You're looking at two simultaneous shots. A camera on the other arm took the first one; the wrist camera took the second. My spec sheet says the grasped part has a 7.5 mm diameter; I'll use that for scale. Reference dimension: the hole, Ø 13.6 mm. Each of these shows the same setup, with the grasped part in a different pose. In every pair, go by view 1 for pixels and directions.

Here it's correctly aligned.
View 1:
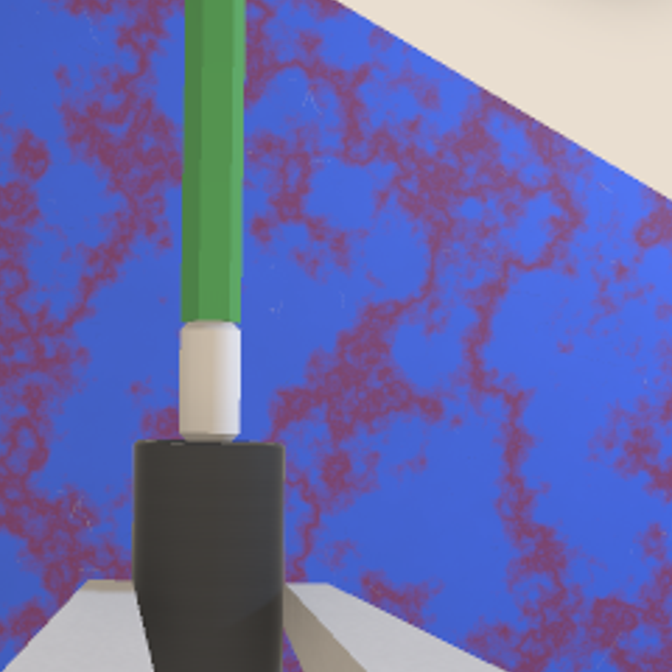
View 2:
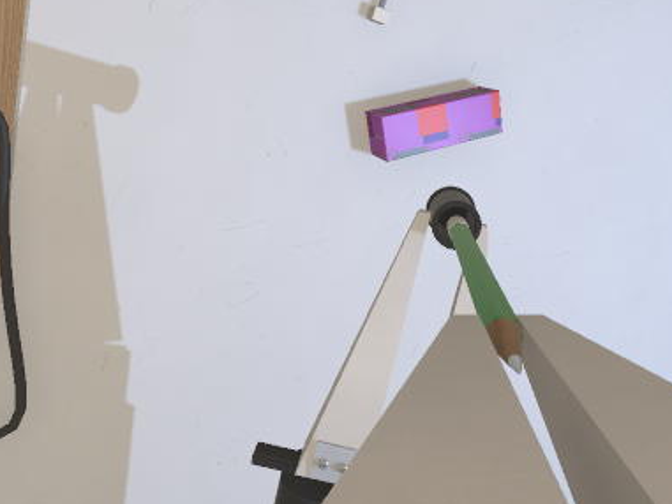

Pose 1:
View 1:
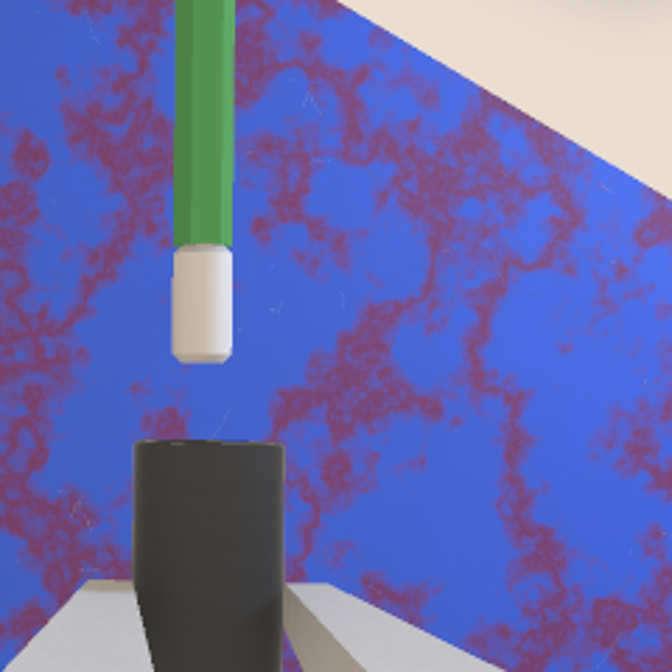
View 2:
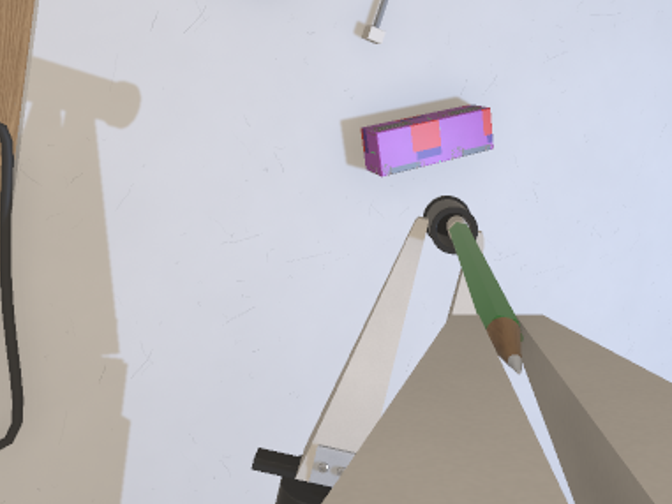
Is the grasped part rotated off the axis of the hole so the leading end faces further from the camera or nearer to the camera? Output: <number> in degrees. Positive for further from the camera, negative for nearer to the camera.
2

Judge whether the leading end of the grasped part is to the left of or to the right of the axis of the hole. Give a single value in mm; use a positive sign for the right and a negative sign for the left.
-1.0

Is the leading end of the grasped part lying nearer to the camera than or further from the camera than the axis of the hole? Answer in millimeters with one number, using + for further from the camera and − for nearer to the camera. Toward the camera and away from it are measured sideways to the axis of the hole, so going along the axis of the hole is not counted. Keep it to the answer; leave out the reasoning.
3.0
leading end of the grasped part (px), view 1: [201, 362]
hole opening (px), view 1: [208, 441]

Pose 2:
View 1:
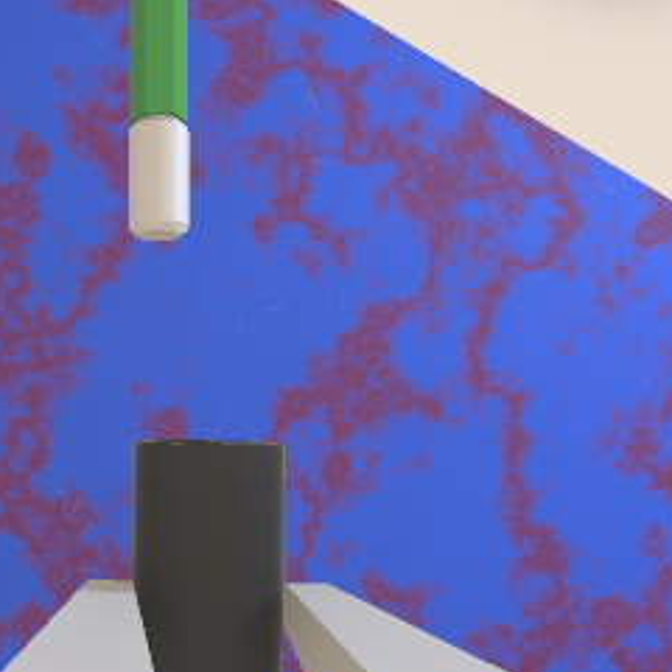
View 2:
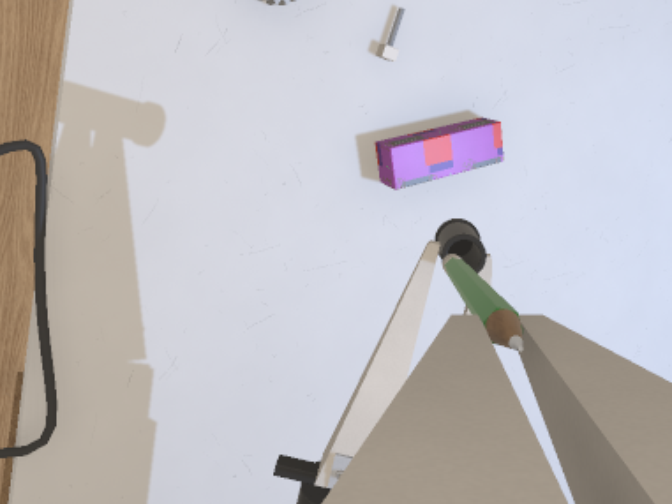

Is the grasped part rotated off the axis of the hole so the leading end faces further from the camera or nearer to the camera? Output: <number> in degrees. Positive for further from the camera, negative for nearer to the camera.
-6

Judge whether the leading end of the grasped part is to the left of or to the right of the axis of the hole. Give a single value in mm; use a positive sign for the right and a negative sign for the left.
-6.6
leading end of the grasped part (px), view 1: [158, 235]
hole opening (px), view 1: [208, 441]

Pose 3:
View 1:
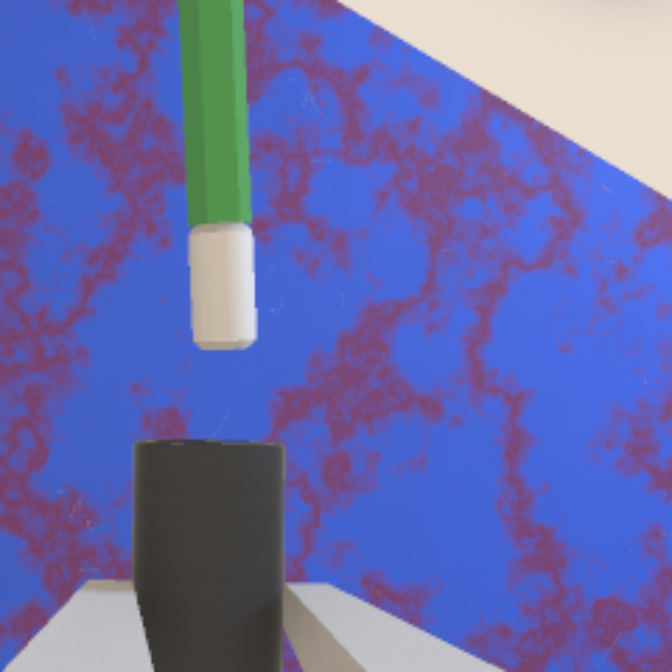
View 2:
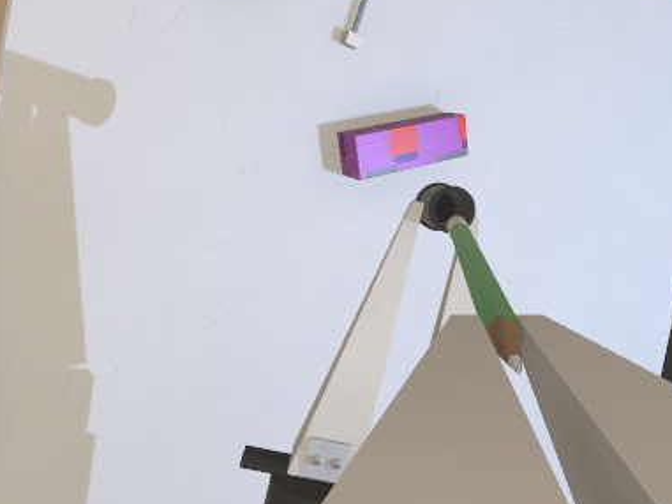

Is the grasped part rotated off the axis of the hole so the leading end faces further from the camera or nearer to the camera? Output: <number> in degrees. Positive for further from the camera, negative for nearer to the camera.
7

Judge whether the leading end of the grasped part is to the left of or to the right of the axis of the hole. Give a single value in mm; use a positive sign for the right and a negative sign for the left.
1.8

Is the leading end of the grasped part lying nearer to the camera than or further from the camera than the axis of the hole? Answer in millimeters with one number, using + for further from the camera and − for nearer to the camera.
-5.2
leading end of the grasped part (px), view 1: [225, 348]
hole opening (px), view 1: [208, 441]

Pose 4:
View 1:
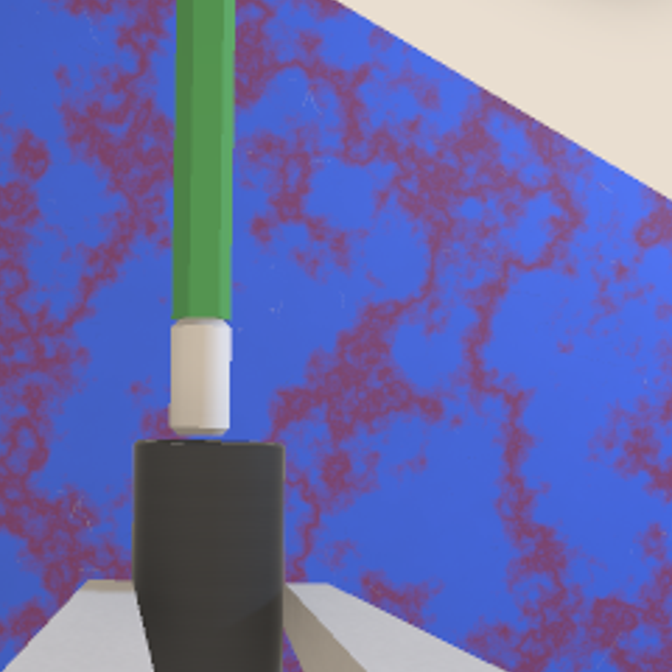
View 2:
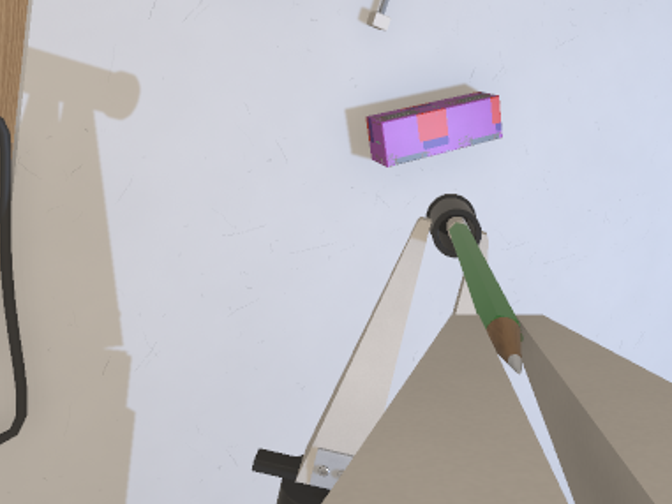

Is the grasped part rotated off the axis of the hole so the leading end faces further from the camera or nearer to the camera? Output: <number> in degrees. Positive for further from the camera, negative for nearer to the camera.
0

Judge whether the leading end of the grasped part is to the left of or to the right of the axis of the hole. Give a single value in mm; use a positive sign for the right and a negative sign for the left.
-1.2

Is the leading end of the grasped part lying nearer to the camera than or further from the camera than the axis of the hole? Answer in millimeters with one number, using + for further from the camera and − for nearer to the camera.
2.7
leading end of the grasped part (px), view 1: [199, 435]
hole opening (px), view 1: [208, 441]
